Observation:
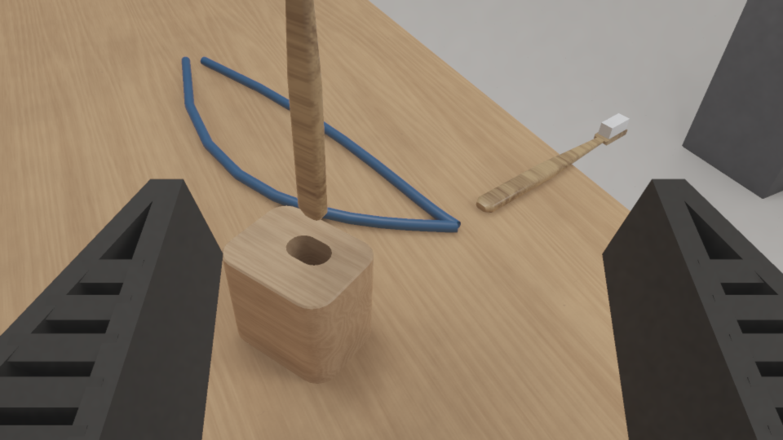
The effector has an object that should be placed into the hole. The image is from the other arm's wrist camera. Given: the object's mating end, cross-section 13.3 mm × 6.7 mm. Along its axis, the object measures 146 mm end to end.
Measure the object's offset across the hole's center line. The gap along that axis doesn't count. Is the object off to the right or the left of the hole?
It's off to the right.

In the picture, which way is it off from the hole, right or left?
right

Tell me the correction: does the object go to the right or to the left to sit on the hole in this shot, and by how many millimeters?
To the left, 2.7 millimeters

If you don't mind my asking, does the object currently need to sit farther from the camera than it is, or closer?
closer

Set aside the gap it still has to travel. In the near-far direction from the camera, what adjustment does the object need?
Move it nearer the camera.

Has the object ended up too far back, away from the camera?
Yes
